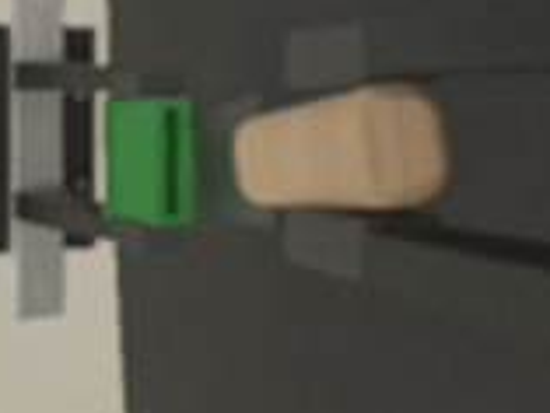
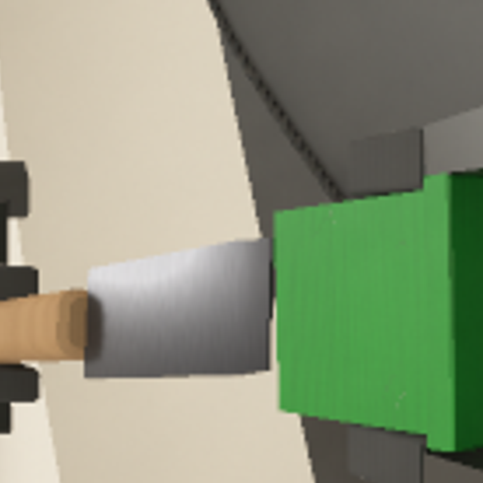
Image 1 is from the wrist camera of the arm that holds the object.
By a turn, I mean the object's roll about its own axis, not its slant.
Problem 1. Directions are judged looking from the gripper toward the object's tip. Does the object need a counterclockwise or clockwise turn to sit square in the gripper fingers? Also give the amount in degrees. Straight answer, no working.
clockwise, 7°

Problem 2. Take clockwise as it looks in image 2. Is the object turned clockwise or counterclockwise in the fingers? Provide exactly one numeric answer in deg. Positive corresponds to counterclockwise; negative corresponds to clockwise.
-7

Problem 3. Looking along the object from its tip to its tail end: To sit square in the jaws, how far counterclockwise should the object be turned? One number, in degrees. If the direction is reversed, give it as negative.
7

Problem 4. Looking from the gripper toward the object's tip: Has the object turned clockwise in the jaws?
no

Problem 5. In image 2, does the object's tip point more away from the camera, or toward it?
toward
